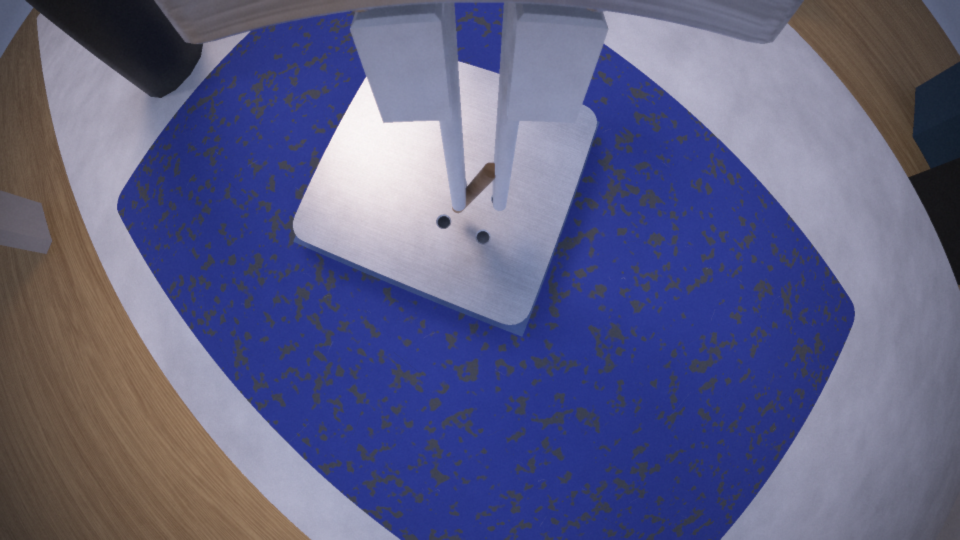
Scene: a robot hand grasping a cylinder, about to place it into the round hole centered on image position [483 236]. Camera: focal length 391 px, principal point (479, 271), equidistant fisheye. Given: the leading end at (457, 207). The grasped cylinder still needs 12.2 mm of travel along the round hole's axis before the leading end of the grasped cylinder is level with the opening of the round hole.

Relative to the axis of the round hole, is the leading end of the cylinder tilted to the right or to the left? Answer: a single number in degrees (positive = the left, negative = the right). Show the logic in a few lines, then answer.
Leading end at (457, 207)
30 mm back along its center line: (476, 186)
If it were straight, that would be at (453, 184)
The difference has a component of 23.4 px to the right
At about 2.84 px/mm, that's 23.4 / 2.84 = 8.2 mm
Its top leans asin(8.2 / 30) = 16° that way, so its leading end points to the left
So: 16
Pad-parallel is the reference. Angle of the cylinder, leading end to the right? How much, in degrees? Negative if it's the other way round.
-16
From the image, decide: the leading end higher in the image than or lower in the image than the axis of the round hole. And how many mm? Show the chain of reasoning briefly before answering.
Leading end at (457, 207), round hole at (483, 236)
Gap along the axis ≈ 12.2 mm
Pushed straight in, it lands at (459, 214)
Its miss has a component of 22.5 px toward the top of the picture
Scale that way ≈ 2.15 px/mm
Offset = 22.5 / 2.15 = 10.5 mm
So: higher, 10.5 mm
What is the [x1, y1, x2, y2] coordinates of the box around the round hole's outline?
[476, 230, 489, 243]
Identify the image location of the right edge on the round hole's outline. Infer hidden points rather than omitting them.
(489, 236)
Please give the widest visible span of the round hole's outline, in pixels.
13 px
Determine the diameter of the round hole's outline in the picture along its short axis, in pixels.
12 px
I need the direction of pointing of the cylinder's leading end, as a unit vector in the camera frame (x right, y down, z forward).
[-0.28, 0.09, 0.96]
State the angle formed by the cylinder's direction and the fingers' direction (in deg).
18°
